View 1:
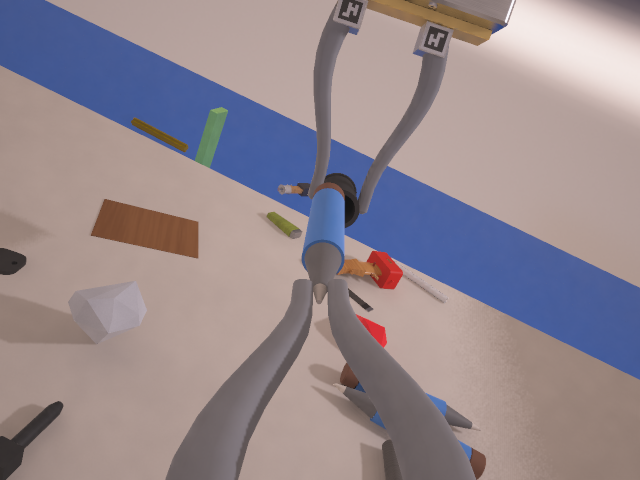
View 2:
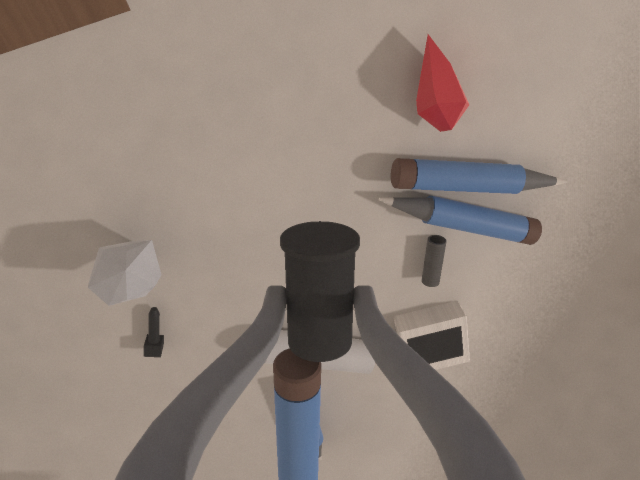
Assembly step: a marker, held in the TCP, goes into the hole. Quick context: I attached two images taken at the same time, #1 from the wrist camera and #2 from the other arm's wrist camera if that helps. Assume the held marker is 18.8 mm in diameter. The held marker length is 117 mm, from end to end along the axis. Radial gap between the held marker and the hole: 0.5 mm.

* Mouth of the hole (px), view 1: (339, 209)
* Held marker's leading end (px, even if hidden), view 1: (328, 197)
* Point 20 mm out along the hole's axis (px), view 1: (340, 218)
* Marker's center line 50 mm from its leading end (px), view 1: (325, 230)
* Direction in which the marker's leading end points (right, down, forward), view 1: [0.05, -0.41, 0.91]
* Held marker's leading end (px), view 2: (297, 362)
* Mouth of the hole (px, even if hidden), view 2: (319, 340)
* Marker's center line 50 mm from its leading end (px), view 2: (297, 442)
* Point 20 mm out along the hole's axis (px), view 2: (319, 379)
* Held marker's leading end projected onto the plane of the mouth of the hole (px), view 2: (296, 351)
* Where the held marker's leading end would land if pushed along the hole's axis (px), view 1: (328, 195)
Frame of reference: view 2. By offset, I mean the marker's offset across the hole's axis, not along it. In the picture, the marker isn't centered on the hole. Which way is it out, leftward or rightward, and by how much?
Leftward, 9 mm
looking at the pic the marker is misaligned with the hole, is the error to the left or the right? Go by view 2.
to the left
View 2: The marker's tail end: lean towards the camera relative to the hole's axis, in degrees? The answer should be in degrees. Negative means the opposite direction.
-6
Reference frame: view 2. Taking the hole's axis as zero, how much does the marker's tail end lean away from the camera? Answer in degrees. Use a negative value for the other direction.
6
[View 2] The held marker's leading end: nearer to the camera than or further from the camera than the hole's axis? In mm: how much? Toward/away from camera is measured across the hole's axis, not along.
Nearer, 7 mm
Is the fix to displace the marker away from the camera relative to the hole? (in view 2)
Yes
